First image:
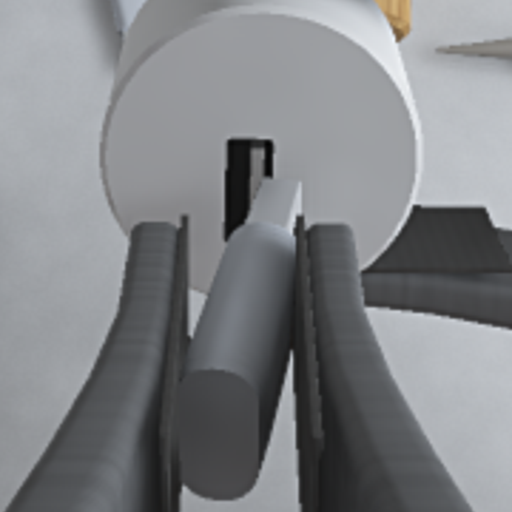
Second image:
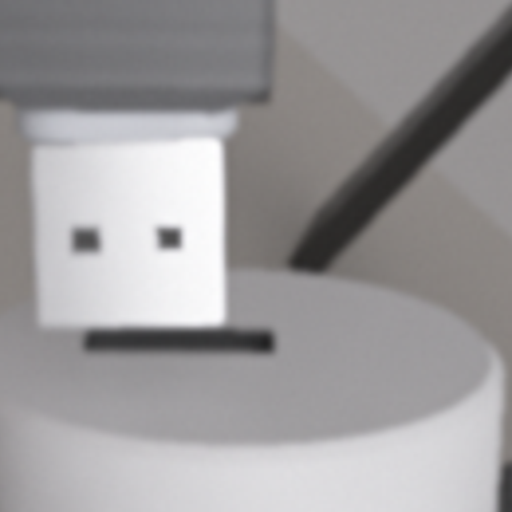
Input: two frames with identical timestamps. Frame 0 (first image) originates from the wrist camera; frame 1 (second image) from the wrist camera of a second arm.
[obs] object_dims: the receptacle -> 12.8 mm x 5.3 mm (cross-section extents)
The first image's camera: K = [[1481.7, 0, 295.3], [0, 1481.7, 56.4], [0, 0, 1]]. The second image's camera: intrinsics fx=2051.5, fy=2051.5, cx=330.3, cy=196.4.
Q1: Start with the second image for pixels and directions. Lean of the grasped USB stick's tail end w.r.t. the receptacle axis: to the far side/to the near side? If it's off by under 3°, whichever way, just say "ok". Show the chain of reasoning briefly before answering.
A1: If it were straight, the grasped USB stick would be seen about 71° from end-on
It's seen about 80° from end-on
Its tail end leans 80 - 71 = 9° to the far side, so its tip points to the near side
Answer: Far side
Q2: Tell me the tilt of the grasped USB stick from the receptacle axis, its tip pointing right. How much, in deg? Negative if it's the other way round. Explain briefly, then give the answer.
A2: Tip at (131, 321)
10 mm back along its center line: (127, 167)
If it were straight, that would be at (132, 172)
The difference has a component of 4.9 px left
At about 15.73 px/mm, that's 4.9 / 15.73 = 0.3 mm
Its tail end leans asin(0.3 / 10) = 2° that way, so its tip points right
Answer: 2
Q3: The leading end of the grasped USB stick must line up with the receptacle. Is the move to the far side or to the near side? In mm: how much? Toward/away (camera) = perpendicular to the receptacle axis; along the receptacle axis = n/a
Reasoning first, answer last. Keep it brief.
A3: The second image: tip at (131, 321), receptacle at (179, 340)
The first image: tip at (280, 227), receptacle at (248, 191)
Let g be the gap along the axis, d the offset away from the second image's camera, and s the offset to the right in the second image
s ≈ -3.2 mm
In the second image it looks 1.2 mm out along the axis: 0.94 g + 0.33 d = 1.2
In the first image it looks 3.5 mm across the axis (right is positive): -1.0 d - 0.01 s = 3.5
Solving: g = 2.5 mm, d = -3.5 mm
Answer: 3.5 mm to the far side
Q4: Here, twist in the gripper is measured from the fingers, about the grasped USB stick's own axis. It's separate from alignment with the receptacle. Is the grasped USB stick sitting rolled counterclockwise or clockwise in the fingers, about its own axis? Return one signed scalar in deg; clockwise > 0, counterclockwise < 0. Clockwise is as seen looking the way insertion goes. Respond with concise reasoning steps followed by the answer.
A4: Across its tip, its midline runs from (38, 323) to (224, 319)
Square in the fingers, that would run from (38, 323) to (224, 319)
So it's rolled about 0°
Answer: 0
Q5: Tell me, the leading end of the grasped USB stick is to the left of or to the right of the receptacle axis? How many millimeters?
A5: 3.2 mm left
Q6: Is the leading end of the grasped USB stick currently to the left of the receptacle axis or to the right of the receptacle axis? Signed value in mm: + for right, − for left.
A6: -3.2
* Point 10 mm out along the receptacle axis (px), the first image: (248, 231)
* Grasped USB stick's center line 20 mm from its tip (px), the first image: (251, 321)
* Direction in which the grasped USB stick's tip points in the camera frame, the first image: [0.13, -0.35, 0.93]
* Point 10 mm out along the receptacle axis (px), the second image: (181, 195)
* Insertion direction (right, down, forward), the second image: [-0.03, 0.96, 0.27]
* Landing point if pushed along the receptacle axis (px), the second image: (131, 357)
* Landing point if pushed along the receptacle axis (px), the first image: (280, 217)
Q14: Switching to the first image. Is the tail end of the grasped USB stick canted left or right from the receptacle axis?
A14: Left
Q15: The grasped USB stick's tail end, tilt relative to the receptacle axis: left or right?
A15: Left
